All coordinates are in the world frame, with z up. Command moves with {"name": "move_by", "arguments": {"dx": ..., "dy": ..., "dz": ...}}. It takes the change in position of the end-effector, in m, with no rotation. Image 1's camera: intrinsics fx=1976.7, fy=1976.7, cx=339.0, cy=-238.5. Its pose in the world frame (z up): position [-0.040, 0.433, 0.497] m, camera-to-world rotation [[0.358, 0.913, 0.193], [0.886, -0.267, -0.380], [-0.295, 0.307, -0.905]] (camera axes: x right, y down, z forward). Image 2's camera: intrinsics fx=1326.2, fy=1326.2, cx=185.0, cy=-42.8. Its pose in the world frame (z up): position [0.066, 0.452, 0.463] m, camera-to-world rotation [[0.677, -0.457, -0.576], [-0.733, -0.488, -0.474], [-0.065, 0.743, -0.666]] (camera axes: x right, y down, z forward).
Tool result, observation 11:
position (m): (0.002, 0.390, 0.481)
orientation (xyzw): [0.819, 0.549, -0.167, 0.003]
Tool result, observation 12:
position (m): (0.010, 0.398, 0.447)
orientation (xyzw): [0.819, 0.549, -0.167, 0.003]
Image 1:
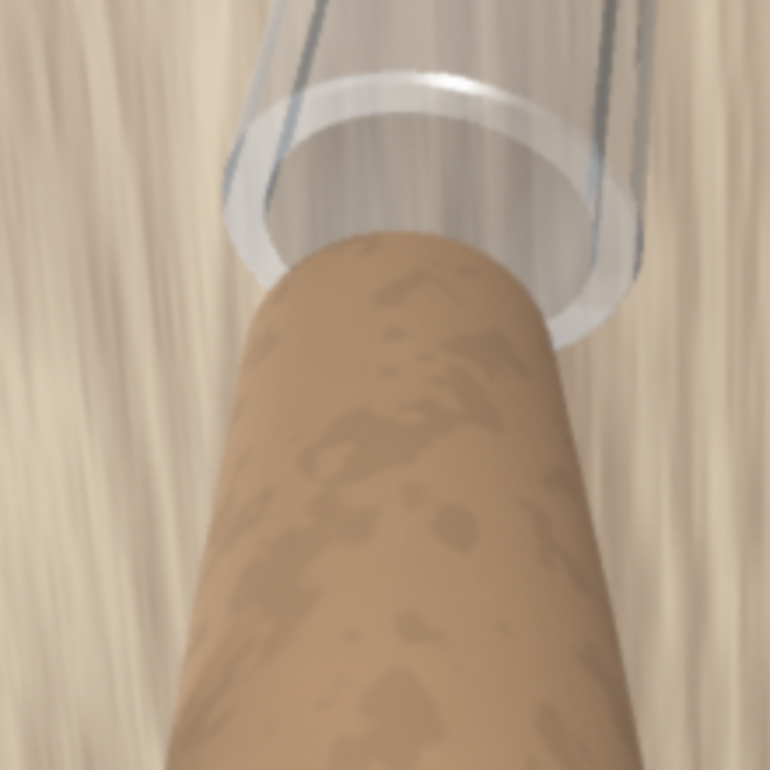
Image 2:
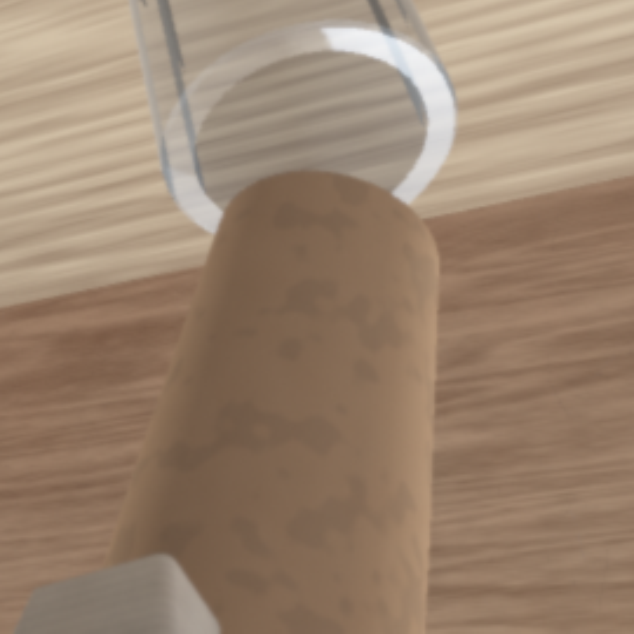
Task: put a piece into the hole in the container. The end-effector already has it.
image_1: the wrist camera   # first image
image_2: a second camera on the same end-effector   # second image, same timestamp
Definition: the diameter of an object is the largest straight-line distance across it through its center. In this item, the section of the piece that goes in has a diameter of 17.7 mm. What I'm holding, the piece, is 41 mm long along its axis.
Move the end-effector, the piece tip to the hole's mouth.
{"name": "move_by", "arguments": {"dx": -0.002, "dy": -0.001, "dz": -0.010}}
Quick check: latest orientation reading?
[0.819, 0.549, -0.167, 0.003]
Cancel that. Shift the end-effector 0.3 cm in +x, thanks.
{"name": "move_by", "arguments": {"dx": 0.003, "dy": 0.000, "dz": 0.000}}
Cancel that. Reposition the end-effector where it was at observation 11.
{"name": "move_by", "arguments": {"dx": -0.008, "dy": -0.008, "dz": 0.034}}
